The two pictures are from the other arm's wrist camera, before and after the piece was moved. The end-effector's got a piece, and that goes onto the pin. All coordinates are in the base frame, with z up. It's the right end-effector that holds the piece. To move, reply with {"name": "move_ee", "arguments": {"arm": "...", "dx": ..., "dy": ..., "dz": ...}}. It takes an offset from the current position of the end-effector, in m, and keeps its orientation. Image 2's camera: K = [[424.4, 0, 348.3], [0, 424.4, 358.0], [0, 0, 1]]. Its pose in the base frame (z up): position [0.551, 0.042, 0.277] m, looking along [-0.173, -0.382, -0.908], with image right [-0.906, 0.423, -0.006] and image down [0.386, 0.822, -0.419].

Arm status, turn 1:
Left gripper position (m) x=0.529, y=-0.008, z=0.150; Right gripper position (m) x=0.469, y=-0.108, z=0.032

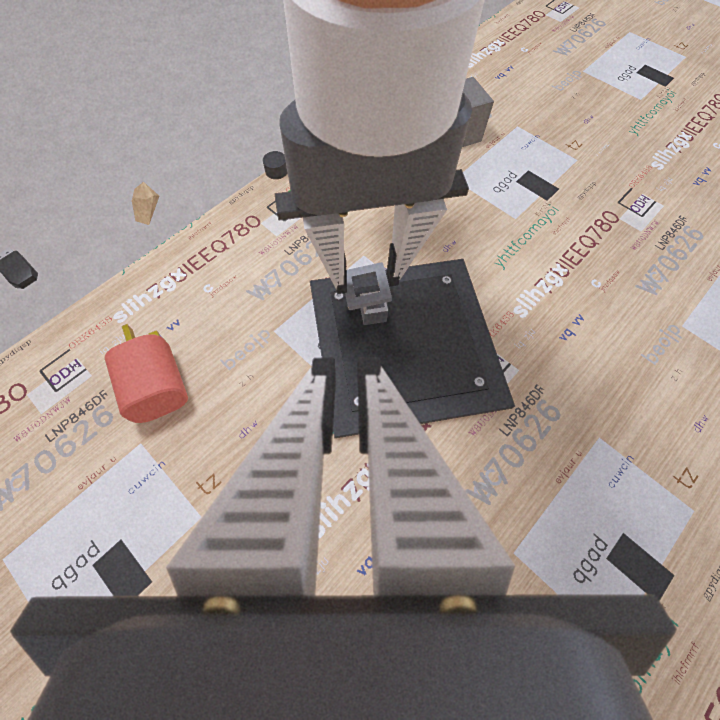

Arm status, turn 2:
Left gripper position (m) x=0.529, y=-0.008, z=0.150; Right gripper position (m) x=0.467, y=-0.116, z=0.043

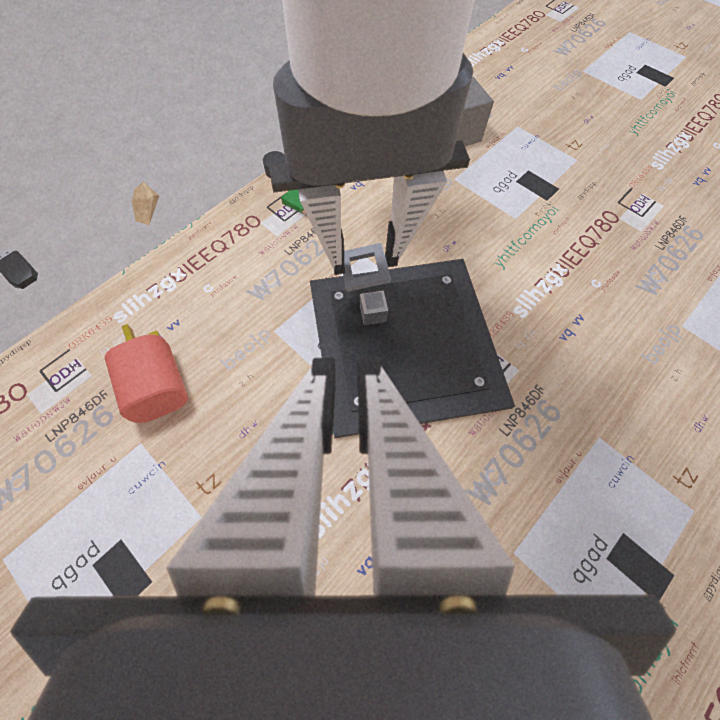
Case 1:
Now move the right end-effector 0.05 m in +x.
{"name": "move_ee", "arguments": {"arm": "right", "dx": 0.050, "dy": 0.000, "dz": 0.000}}
